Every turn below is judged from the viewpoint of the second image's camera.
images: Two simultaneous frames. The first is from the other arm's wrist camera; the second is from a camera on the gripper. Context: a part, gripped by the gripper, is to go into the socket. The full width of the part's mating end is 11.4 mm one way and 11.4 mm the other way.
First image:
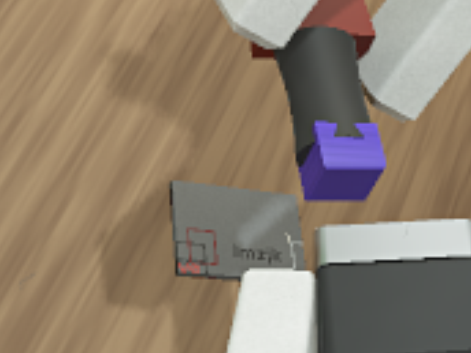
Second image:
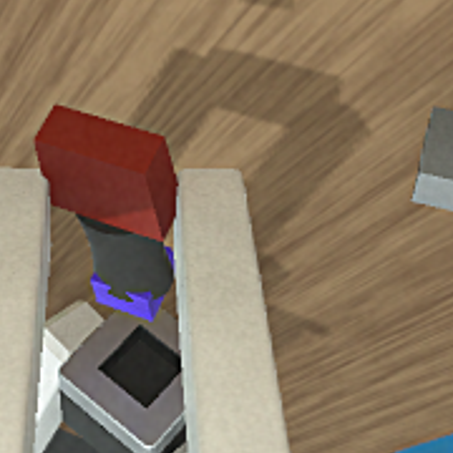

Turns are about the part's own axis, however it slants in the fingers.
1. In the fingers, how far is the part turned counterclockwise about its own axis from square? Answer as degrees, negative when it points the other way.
-25
